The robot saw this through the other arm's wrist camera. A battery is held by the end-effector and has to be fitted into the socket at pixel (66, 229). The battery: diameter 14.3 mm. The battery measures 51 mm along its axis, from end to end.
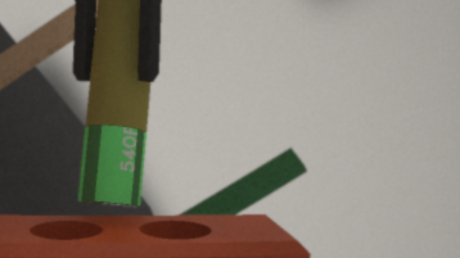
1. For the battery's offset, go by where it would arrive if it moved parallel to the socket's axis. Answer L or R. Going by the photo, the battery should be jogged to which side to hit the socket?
L

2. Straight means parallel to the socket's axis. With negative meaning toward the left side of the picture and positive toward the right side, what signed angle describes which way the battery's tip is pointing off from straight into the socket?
-6°

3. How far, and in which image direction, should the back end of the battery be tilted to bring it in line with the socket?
6° to the left

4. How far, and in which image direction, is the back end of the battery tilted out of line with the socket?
6° to the right

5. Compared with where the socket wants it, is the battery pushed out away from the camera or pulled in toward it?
Pushed out

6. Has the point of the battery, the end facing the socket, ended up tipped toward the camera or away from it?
Toward the camera
